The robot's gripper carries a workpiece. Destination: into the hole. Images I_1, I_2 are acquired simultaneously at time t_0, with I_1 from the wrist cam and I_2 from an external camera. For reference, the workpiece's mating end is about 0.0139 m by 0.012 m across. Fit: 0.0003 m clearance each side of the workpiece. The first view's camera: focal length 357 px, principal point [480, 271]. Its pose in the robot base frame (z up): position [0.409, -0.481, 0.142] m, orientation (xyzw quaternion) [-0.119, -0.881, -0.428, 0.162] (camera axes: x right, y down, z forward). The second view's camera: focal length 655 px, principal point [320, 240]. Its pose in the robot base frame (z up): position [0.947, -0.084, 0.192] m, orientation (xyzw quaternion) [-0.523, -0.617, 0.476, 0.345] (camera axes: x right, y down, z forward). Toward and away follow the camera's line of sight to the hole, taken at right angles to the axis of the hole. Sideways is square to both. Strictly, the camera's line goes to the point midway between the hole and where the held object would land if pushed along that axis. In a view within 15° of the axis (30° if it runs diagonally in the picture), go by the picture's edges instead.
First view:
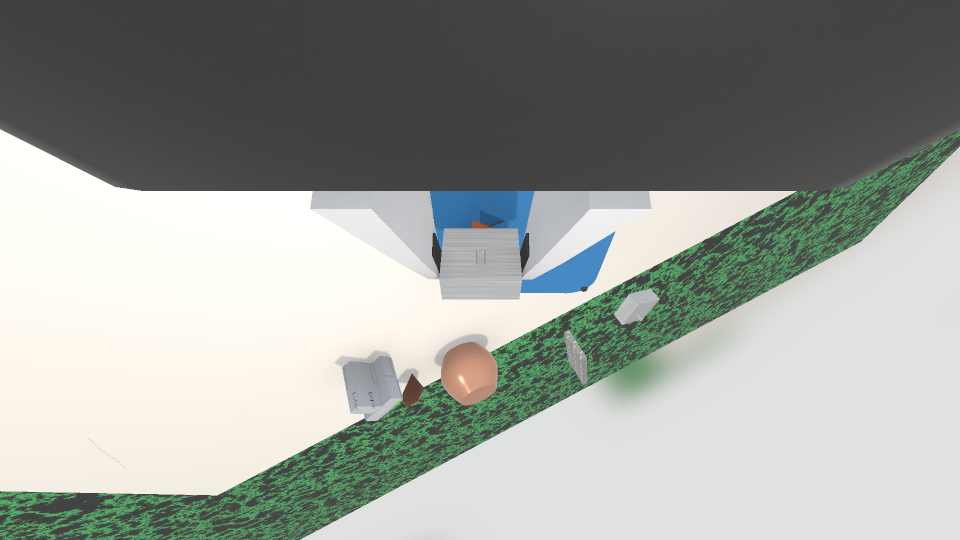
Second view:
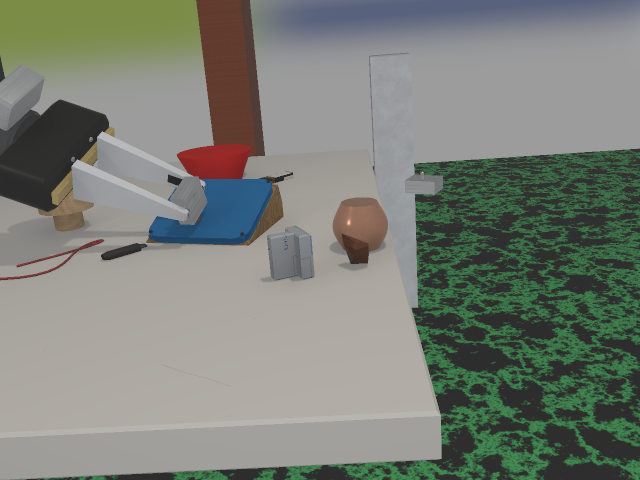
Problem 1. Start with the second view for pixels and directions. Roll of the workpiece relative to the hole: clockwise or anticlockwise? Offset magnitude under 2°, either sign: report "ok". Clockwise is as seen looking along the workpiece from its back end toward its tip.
ok
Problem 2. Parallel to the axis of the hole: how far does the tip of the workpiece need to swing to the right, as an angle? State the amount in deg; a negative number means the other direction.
0
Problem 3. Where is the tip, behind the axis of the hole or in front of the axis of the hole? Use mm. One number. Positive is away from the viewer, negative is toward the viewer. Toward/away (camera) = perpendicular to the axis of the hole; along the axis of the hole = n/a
-4.8
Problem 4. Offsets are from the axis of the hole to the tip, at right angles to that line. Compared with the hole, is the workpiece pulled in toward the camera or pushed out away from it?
Pulled in
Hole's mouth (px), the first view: [488, 221]
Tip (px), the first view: [480, 229]
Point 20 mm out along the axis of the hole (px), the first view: [489, 250]
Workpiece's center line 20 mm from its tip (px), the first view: [480, 259]
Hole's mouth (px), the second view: [196, 218]
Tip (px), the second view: [196, 218]
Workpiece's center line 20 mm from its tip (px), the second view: [190, 202]
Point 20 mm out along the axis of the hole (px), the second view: [190, 202]
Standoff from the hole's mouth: 3.5 mm
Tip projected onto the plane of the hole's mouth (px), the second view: [197, 221]
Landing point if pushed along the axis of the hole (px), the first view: [480, 225]
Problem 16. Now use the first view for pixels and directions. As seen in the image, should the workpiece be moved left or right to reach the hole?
Right
